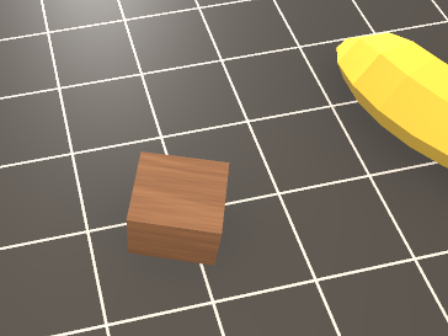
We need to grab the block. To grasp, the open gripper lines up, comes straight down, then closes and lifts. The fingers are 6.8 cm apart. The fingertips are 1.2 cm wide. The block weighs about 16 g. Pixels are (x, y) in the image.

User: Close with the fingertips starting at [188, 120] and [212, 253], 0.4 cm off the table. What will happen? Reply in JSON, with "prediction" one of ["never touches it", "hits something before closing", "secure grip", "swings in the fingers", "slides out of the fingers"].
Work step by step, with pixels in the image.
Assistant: Way in: a finger hits the block at [221, 234].
Answer: {"prediction": "hits something before closing"}
